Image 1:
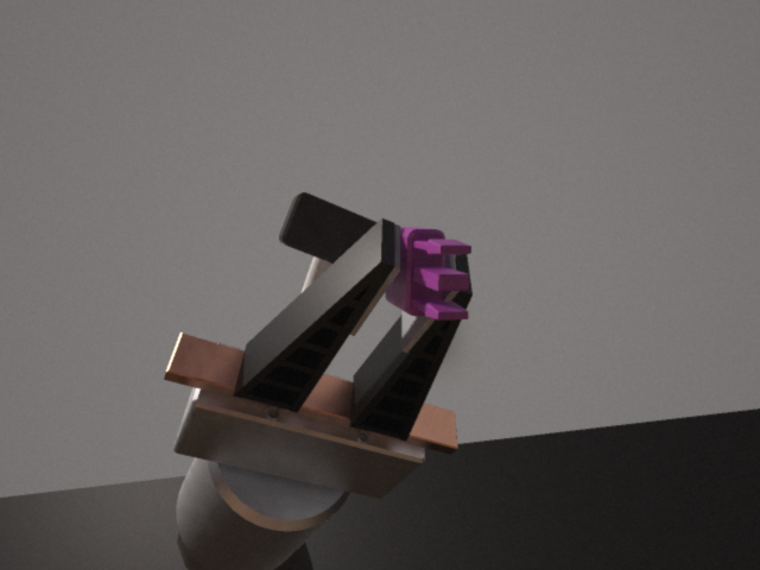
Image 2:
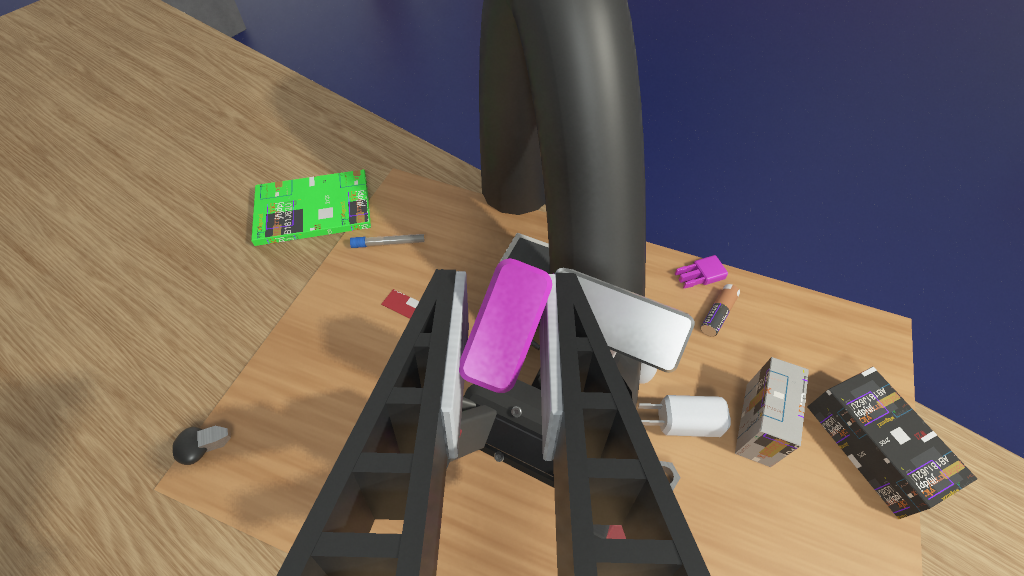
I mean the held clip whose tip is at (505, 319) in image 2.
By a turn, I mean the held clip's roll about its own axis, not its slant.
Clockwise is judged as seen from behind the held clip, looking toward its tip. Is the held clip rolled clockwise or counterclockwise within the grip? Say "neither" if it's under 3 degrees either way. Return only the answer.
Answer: clockwise

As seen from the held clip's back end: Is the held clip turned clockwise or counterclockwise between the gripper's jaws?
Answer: clockwise

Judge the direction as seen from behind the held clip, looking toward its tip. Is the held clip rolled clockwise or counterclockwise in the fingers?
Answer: clockwise

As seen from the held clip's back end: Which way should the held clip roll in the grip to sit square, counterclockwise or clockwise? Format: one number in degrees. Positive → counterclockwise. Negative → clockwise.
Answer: +20
